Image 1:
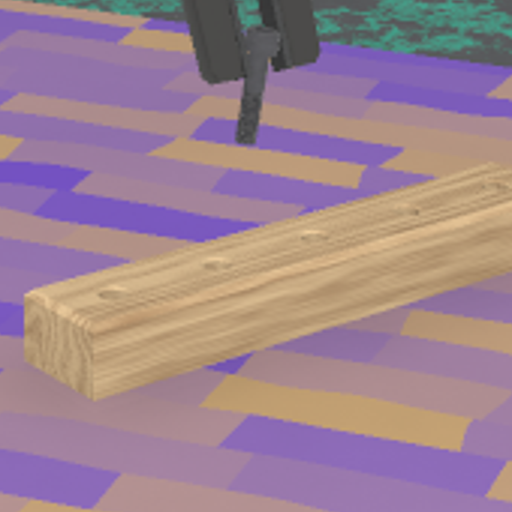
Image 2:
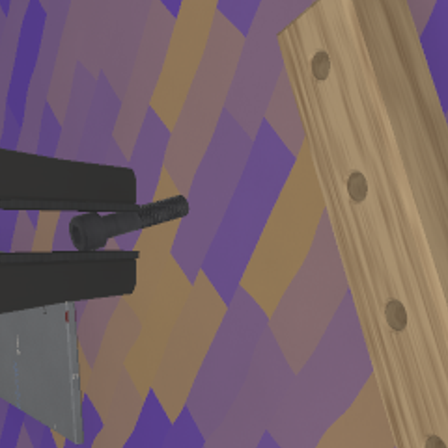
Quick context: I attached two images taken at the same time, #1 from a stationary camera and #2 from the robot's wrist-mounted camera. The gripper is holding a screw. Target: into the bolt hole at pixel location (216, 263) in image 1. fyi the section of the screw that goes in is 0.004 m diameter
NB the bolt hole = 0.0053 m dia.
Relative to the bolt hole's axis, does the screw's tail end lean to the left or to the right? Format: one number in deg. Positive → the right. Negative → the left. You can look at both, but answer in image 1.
8

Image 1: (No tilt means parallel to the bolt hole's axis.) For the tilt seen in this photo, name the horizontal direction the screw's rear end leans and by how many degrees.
Right, 8°

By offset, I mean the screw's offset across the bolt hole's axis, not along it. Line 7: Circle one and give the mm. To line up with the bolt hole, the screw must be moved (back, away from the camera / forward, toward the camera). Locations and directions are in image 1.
Back, away from the camera, 11.3 mm

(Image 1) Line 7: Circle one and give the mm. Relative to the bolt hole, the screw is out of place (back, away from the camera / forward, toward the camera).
Forward, toward the camera, 11.3 mm
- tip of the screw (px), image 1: (245, 142)
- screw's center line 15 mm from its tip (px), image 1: (258, 61)
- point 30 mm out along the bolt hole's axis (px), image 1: (218, 111)
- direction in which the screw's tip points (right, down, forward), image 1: [-0.16, 0.93, 0.33]
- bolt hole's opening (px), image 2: (355, 186)
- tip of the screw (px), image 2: (183, 205)
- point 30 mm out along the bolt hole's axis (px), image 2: (212, 202)
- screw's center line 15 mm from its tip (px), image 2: (107, 226)
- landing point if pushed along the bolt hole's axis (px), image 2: (311, 191)
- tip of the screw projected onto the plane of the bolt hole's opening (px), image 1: (242, 287)

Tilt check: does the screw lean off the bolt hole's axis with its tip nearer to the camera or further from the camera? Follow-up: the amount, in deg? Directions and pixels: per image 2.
0°
